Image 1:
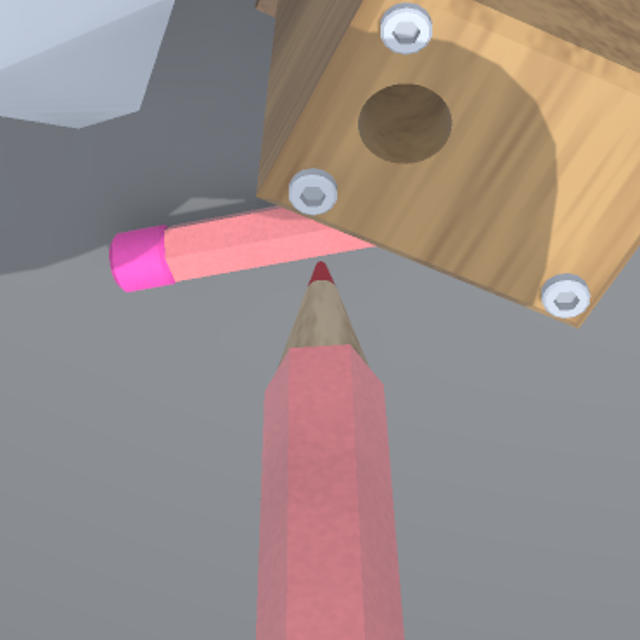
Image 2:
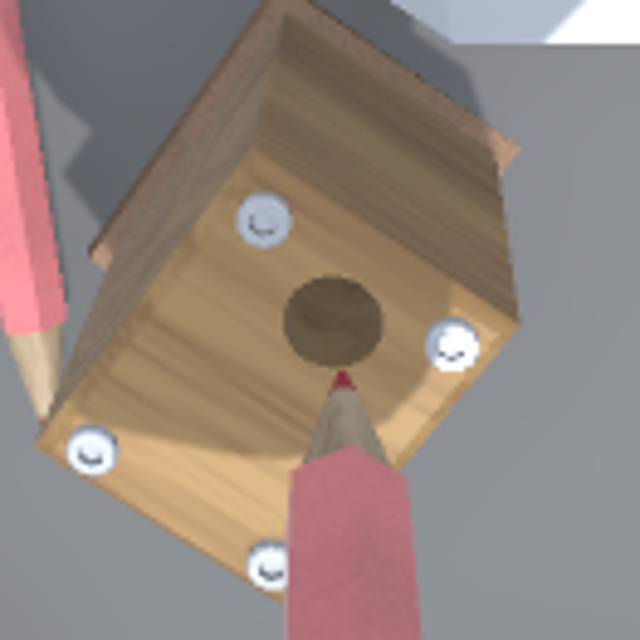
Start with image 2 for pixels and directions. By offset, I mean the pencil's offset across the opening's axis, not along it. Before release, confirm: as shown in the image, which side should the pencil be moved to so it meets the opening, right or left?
Left
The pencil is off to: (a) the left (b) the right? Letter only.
b
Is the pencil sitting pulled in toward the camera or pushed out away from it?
Pulled in toward the camera, 9 mm.
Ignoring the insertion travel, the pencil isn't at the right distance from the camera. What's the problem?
It's too close to the camera.
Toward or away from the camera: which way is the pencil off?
Toward the camera
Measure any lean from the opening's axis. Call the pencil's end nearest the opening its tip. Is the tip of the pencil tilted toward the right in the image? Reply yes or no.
no
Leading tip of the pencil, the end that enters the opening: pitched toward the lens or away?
Toward the lens
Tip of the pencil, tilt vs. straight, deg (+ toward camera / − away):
2.2°
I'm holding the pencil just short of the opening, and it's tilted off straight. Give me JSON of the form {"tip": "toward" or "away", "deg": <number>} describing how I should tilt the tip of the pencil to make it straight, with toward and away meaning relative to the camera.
{"tip": "away", "deg": 2.2}
